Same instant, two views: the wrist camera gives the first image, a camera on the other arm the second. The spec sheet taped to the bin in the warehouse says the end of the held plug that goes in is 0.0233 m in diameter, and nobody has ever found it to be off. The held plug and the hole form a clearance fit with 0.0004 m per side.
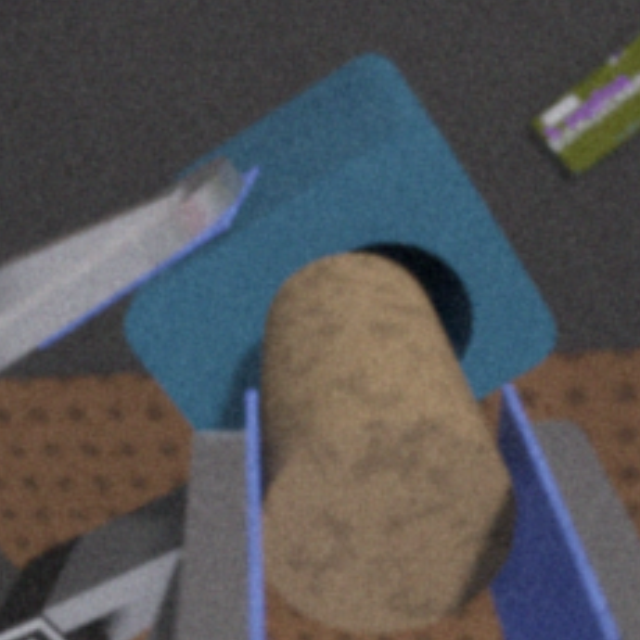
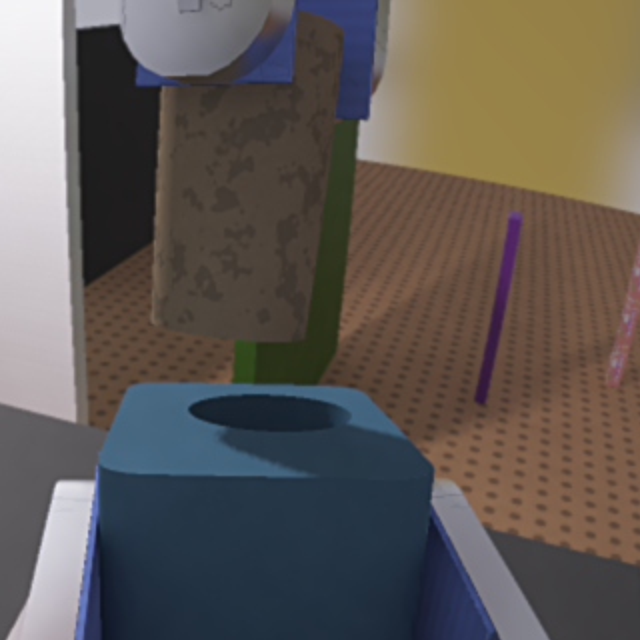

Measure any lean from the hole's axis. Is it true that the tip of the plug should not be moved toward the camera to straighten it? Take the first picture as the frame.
Yes
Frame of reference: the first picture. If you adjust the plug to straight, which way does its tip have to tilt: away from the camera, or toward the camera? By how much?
Away from the camera, 4 degrees
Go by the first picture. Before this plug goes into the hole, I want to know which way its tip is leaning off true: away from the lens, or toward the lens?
Toward the lens
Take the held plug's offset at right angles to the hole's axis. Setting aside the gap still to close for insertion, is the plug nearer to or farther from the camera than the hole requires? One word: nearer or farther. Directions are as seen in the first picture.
nearer
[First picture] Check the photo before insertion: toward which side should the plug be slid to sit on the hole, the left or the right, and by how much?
The right, 5 mm
